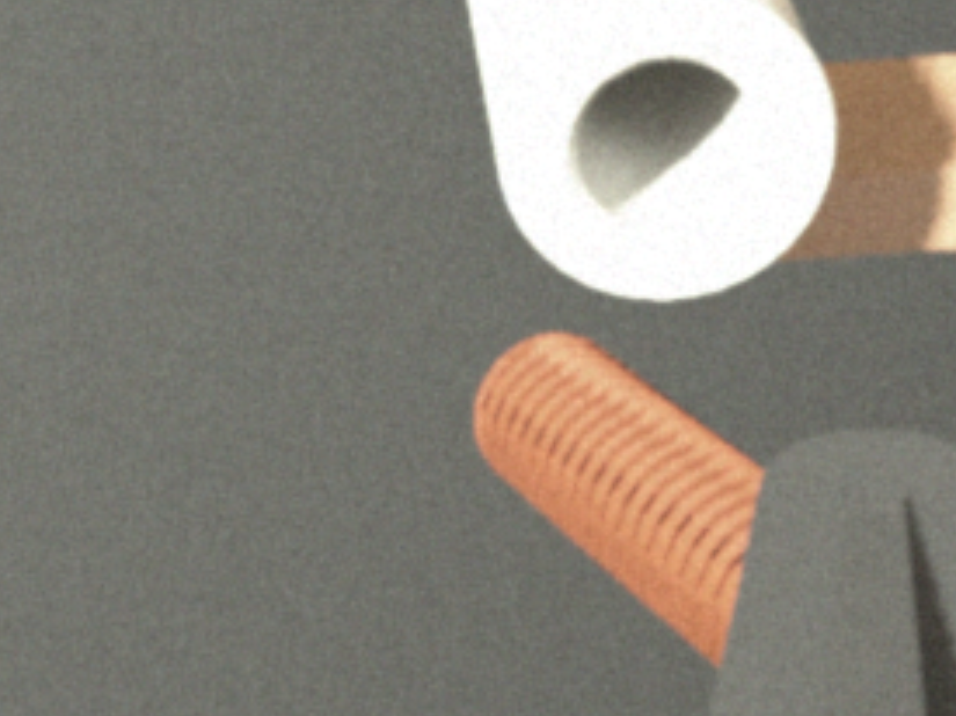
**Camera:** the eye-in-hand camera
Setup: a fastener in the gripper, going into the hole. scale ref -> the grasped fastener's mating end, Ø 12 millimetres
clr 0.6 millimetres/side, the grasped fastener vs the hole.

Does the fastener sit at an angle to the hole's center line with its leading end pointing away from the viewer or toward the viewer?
Away

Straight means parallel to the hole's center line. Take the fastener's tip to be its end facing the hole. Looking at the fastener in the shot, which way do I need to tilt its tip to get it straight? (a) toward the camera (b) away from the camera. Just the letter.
a

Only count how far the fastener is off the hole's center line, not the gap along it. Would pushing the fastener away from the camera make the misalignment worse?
Yes

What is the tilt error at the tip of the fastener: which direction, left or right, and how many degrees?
Left, 24°

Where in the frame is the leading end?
(545, 406)

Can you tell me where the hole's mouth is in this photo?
(671, 154)

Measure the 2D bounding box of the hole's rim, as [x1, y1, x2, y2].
[576, 63, 765, 239]

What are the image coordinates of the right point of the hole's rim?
(764, 134)

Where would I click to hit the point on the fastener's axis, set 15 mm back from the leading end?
(649, 491)

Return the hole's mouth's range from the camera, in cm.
13.5 cm

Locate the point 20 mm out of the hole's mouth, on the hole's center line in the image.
(721, 310)

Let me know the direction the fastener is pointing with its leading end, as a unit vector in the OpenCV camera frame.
[-0.58, -0.48, 0.66]

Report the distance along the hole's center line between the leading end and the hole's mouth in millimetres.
2.3 mm

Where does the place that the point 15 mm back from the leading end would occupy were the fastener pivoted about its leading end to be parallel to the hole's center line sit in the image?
(568, 532)

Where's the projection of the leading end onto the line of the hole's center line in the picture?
(676, 170)

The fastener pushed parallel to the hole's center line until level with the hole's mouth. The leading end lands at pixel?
(541, 388)

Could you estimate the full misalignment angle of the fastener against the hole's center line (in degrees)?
24
